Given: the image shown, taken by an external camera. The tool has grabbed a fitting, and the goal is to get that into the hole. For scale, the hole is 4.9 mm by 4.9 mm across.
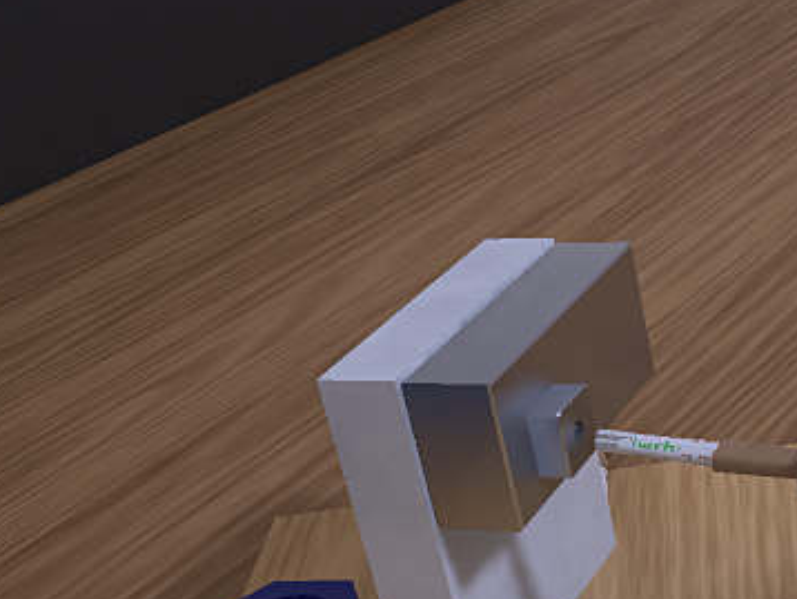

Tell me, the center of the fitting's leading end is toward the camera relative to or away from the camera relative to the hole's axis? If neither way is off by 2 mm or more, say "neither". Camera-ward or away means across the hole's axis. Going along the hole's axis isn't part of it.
Away
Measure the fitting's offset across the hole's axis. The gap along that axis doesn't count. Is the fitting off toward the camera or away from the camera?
away from the camera
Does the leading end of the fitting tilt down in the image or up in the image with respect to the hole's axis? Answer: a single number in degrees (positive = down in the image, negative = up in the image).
-5
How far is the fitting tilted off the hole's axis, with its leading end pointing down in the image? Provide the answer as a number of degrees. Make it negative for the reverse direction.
-5
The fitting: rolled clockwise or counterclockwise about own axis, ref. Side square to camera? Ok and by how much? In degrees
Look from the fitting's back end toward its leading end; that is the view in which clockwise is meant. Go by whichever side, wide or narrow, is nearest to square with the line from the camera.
Hard to tell from this view: probably between 1 degree clockwise and 51 degrees counterclockwise. I'd look again from closer, or from another side.
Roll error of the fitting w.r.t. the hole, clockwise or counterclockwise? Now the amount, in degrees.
Unclear from this view: somewhere between 24 degrees clockwise and 28 degrees counterclockwise. I'd look again from closer, or from another side.
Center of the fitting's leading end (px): [598, 439]
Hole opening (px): [579, 430]
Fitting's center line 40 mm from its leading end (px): [763, 460]
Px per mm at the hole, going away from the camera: 1.9
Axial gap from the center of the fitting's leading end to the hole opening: 2.6 mm
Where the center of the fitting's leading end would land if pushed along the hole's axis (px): [588, 439]
